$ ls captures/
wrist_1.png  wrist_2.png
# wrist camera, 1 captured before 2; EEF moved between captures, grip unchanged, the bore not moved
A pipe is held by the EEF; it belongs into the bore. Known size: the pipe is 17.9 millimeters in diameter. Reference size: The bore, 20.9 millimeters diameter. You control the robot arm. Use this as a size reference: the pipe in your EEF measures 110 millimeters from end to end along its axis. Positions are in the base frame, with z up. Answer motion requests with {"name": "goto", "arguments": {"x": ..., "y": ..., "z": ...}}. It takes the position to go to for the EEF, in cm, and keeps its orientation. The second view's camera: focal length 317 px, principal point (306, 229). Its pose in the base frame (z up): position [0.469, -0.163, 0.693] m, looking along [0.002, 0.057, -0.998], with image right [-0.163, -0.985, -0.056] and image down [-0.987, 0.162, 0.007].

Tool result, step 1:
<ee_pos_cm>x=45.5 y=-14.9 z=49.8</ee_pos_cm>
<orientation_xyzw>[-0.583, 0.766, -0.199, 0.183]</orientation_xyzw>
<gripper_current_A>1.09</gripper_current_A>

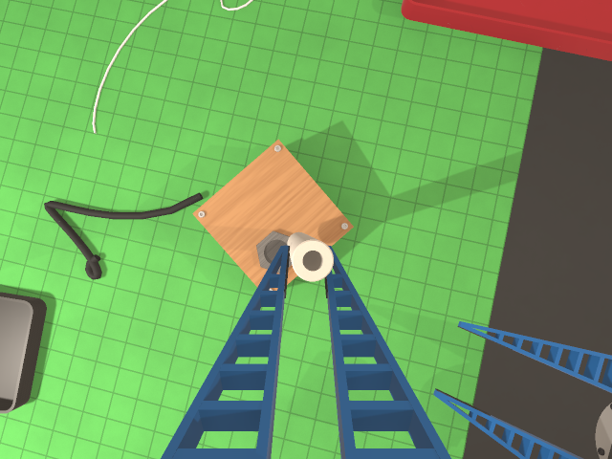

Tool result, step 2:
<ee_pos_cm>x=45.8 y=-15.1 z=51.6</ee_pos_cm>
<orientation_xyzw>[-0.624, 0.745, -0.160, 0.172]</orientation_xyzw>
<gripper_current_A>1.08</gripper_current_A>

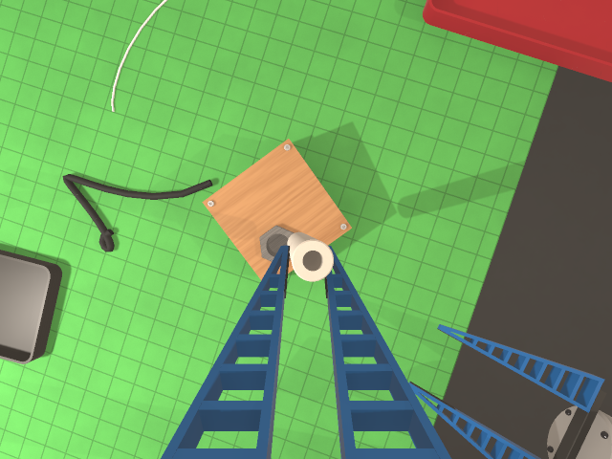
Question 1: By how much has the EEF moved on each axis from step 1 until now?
x=0.3 y=-0.2 z=1.8
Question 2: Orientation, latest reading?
[-0.624, 0.745, -0.160, 0.172]
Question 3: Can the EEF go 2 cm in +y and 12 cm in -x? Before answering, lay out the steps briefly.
Now at x=45.8 y=-15.1 z=51.6
Move by x=-12.0 y=2.0 z=0.0
x: 45.8 - 12.0 = 33.8
y: -15.1 + 2.0 = -13.1
z: 51.6 + 0.0 = 51.6
Answer: {"name": "goto", "arguments": {"x": 33.8, "y": -13.1, "z": 51.6}}
